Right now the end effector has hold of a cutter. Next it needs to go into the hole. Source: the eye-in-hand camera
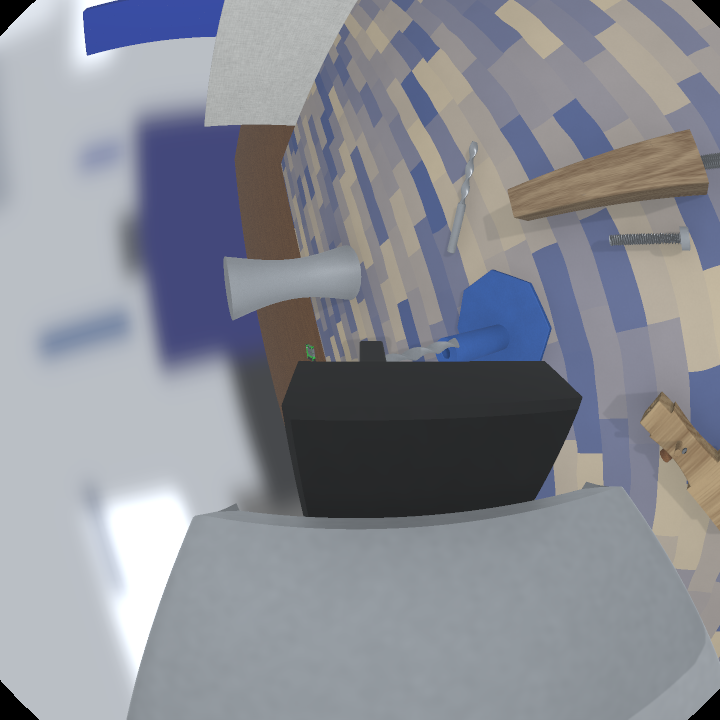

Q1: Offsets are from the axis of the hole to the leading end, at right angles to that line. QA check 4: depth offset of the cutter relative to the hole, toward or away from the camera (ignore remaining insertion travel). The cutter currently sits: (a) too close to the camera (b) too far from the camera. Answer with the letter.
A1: a

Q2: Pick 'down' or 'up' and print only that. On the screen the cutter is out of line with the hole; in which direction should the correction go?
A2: down

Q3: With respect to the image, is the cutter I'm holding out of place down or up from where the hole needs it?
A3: up
